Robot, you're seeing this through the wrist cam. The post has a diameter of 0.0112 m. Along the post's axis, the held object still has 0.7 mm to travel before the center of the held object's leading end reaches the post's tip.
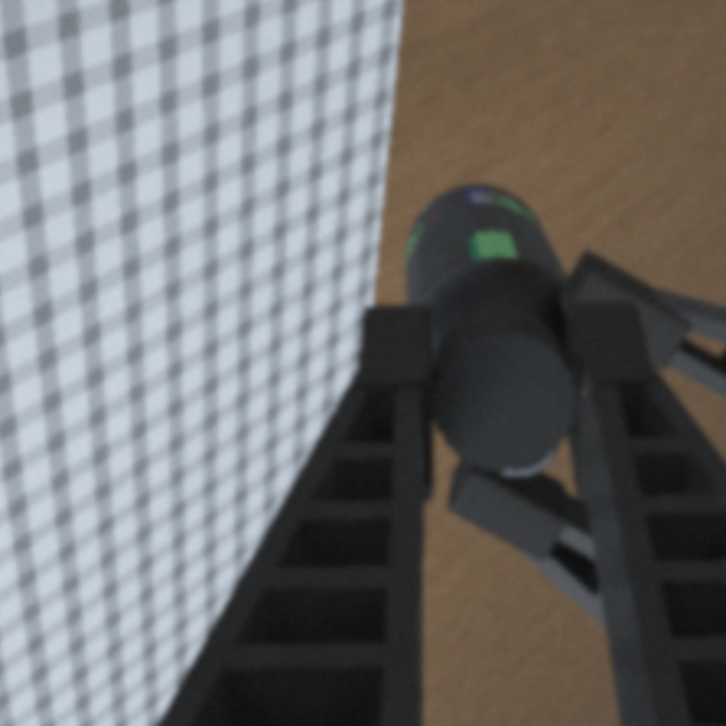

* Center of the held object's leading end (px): [497, 368]
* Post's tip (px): [518, 438]
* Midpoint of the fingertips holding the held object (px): [499, 362]
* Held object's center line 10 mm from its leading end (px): [501, 386]
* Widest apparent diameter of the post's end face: 84 px
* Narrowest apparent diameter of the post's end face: 78 px
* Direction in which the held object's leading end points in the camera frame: [0.00, -0.25, 0.97]
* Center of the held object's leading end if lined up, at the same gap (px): [519, 440]
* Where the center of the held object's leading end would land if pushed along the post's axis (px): [497, 366]
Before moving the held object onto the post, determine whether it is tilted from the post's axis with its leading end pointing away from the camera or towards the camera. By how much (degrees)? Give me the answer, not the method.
4° away
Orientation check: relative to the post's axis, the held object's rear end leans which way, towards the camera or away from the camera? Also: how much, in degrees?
4° towards
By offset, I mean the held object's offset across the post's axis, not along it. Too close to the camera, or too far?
Too close.
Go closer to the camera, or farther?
Farther.
